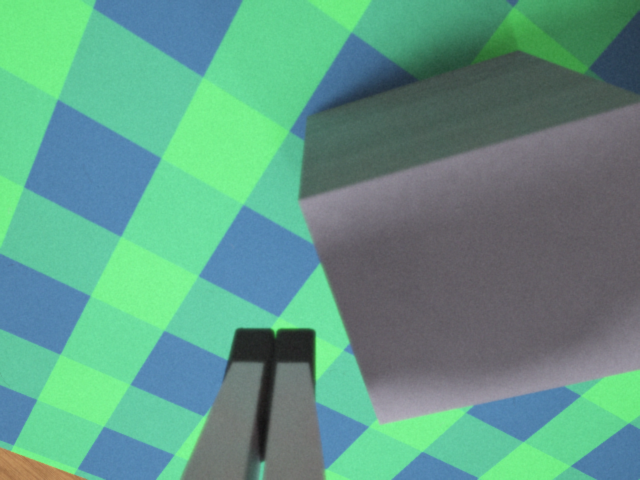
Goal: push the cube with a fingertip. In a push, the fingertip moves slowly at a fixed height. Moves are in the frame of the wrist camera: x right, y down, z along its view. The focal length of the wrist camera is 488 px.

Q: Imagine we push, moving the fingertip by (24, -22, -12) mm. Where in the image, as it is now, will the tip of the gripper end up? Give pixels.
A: (383, 257)

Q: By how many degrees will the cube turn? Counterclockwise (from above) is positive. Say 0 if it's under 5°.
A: -19

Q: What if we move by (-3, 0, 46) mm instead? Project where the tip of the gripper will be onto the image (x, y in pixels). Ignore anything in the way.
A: (278, 318)

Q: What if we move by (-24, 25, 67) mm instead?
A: (228, 377)

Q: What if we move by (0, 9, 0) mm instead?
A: (276, 387)
